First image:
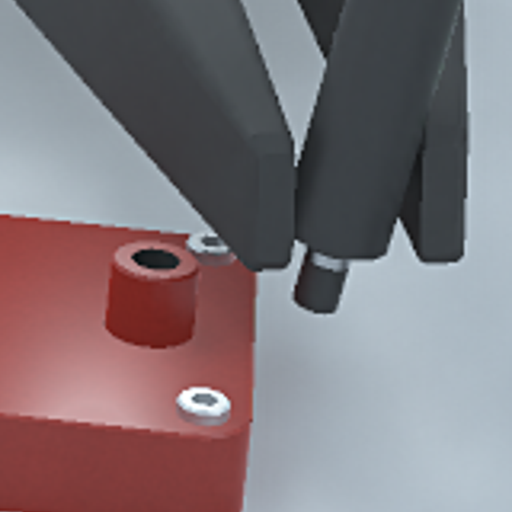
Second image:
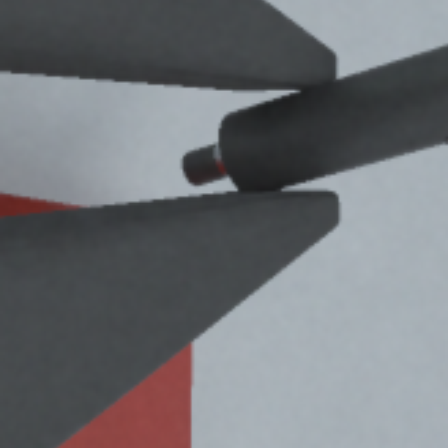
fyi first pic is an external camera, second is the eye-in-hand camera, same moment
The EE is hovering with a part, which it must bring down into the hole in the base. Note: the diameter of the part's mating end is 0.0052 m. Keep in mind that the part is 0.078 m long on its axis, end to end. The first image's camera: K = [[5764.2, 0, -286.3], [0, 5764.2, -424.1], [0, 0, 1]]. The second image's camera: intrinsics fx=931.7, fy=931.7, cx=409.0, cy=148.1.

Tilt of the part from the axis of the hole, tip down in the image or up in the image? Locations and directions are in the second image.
down
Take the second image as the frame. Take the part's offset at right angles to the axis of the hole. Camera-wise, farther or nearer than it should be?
Farther
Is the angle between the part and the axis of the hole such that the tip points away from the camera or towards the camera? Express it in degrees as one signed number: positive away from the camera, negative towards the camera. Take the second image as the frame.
+1.0
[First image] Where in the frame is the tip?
[314, 303]
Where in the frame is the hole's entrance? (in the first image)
[156, 259]
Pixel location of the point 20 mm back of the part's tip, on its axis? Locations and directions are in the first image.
[361, 141]
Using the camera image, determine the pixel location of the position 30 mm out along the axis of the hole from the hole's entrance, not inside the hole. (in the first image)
[181, 14]
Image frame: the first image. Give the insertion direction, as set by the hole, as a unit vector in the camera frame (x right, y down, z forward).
[-0.07, 0.94, 0.32]
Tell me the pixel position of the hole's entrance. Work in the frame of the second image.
[143, 294]
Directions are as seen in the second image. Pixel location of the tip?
[192, 169]
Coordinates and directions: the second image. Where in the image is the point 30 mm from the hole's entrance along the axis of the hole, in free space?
[356, 284]
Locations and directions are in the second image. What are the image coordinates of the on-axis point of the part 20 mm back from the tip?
[315, 133]
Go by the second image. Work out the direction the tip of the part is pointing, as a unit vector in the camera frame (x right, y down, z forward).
[-0.91, 0.25, 0.33]
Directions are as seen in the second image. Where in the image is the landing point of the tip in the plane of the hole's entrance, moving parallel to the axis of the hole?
[185, 169]
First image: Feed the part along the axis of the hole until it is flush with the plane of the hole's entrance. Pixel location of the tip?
[313, 312]
